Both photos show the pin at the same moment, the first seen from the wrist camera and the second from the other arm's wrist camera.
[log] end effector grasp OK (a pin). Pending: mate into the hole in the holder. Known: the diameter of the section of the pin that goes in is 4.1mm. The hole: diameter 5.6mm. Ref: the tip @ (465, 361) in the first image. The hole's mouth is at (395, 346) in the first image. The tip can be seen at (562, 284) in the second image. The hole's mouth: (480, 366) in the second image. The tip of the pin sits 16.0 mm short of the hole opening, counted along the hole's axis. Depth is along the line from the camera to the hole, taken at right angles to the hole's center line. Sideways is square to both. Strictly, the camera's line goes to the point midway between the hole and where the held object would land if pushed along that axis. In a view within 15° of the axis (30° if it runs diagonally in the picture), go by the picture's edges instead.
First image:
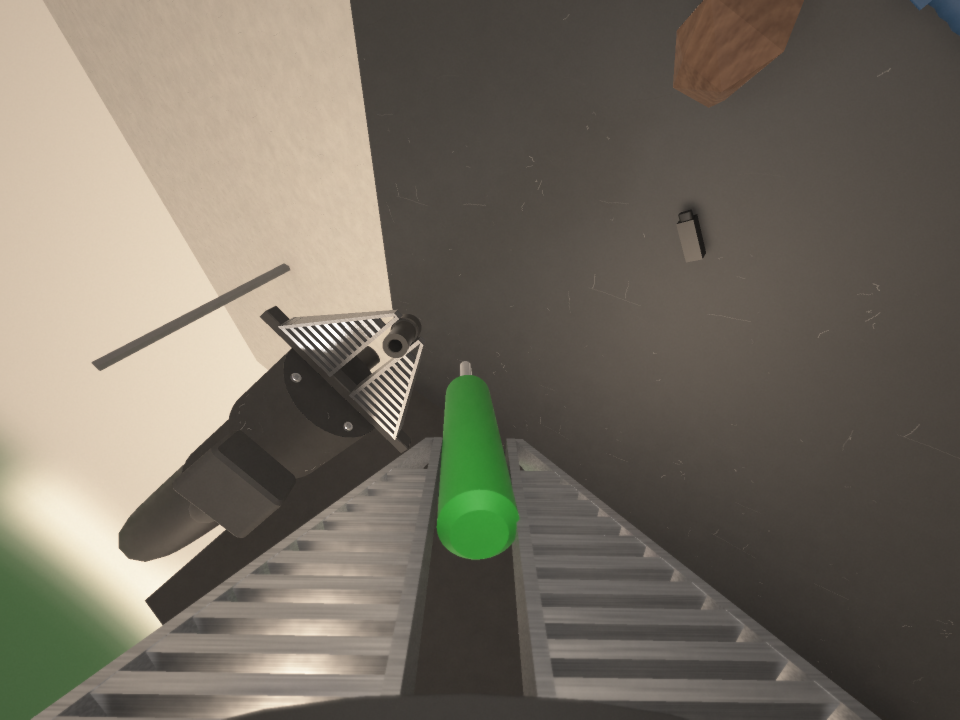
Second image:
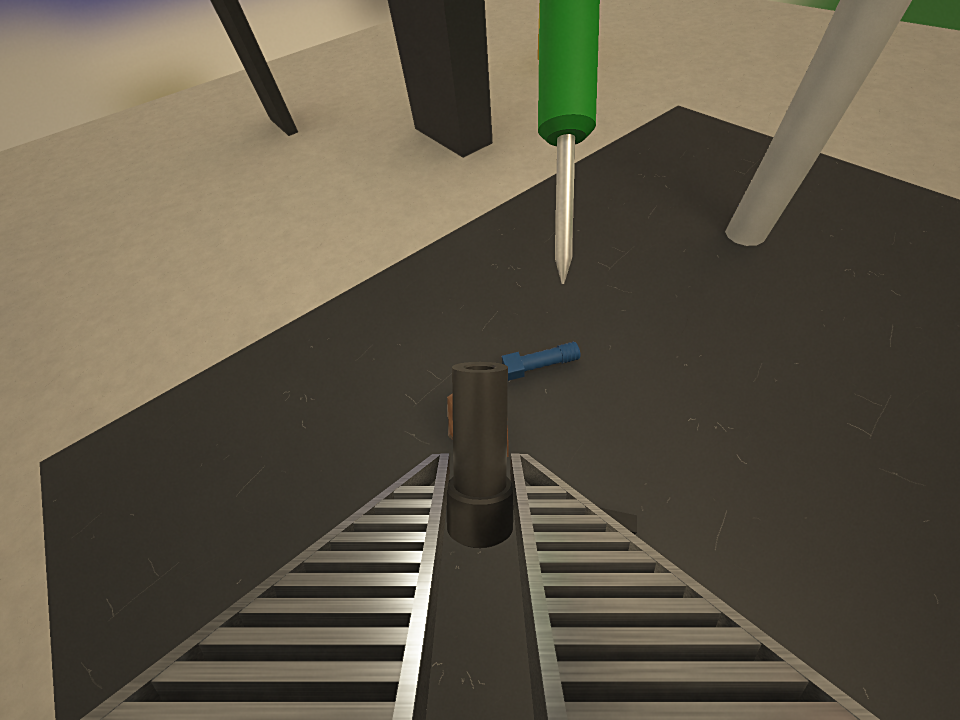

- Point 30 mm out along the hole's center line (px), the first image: (378, 370)
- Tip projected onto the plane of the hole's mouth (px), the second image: (560, 349)
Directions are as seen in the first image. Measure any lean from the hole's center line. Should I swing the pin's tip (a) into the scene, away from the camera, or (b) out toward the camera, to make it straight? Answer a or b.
b
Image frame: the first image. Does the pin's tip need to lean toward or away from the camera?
It needs to lean toward the camera.
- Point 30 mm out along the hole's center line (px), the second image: (480, 200)
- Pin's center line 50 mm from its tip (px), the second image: (568, 56)
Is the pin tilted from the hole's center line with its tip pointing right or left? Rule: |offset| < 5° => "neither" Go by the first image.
neither
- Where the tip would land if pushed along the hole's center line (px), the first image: (465, 349)
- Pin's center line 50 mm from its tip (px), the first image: (469, 418)
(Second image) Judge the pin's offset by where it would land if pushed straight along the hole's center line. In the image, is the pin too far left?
No
